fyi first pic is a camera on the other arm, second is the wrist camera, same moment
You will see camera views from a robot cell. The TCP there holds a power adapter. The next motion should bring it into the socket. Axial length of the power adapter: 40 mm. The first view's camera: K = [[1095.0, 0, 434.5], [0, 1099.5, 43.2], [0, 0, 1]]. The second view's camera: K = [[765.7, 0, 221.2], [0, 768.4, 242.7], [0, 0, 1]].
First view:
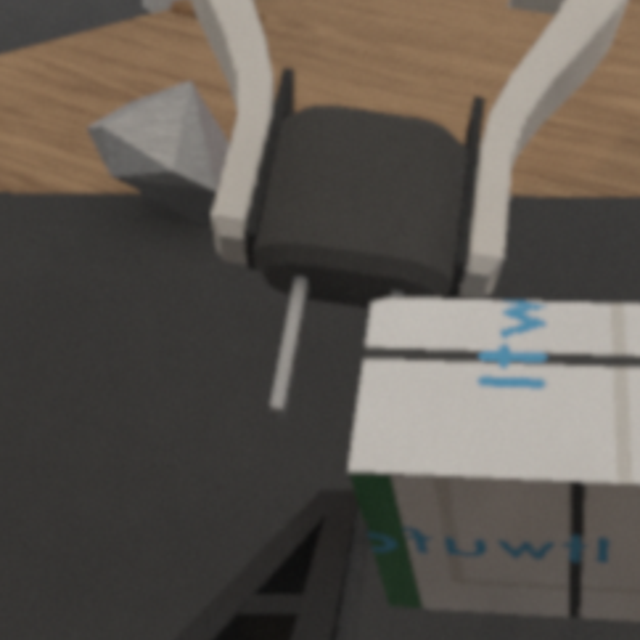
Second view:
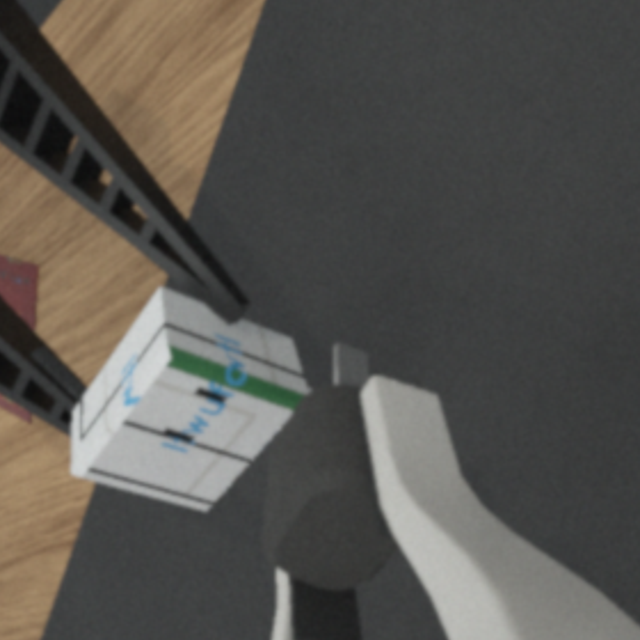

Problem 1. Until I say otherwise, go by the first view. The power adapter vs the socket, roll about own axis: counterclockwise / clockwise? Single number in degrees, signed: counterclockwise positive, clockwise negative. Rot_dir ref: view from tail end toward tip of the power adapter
11

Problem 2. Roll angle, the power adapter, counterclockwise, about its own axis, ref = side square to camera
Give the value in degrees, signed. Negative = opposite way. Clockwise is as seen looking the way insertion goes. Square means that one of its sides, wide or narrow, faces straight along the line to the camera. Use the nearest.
-2

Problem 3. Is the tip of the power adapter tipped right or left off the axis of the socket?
left

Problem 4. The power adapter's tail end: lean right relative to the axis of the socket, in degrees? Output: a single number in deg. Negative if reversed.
2

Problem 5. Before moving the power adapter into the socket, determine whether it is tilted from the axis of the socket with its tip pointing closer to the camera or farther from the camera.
farther

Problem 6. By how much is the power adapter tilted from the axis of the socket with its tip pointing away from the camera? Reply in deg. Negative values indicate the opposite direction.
15

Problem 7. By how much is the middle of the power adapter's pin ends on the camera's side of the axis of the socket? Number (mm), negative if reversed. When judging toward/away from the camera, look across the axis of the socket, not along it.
-22

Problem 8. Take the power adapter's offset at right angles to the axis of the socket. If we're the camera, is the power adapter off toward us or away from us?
away from us
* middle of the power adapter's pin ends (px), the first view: [327, 423]
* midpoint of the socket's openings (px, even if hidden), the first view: [508, 363]
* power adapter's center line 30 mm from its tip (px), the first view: [364, 199]
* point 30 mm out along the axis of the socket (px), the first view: [515, 152]
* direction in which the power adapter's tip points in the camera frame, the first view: [-0.12, 0.86, -0.49]
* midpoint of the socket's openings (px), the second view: [194, 415]
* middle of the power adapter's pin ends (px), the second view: [336, 372]
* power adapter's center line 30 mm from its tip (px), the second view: [337, 491]
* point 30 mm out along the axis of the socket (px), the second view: [213, 549]
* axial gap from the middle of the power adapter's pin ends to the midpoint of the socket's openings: 1 mm
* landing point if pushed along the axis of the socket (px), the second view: [334, 367]
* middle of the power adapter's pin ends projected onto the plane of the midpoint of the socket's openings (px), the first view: [325, 433]
